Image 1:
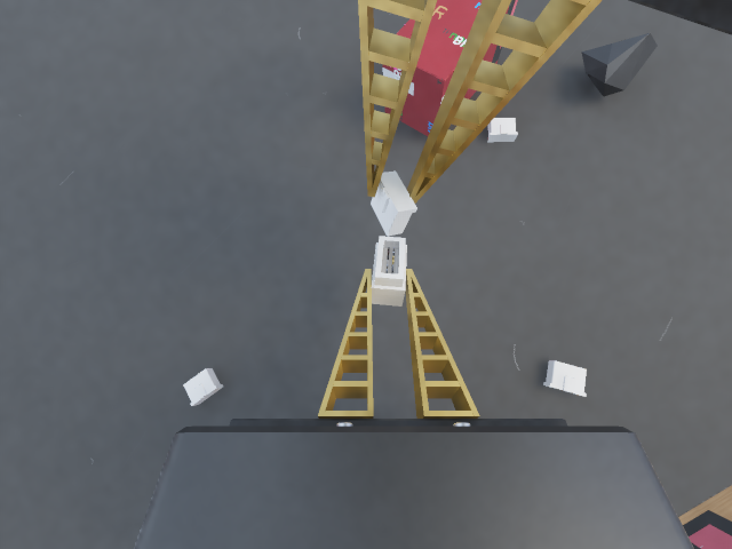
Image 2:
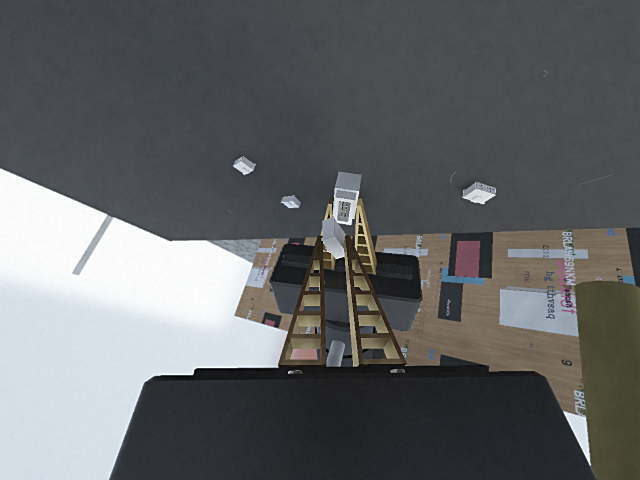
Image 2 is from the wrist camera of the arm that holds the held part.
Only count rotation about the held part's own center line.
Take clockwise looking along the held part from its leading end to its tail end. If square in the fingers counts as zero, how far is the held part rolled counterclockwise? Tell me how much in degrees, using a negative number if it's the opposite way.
-28
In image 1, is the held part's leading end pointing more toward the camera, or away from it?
away
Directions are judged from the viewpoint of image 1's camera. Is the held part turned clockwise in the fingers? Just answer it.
no
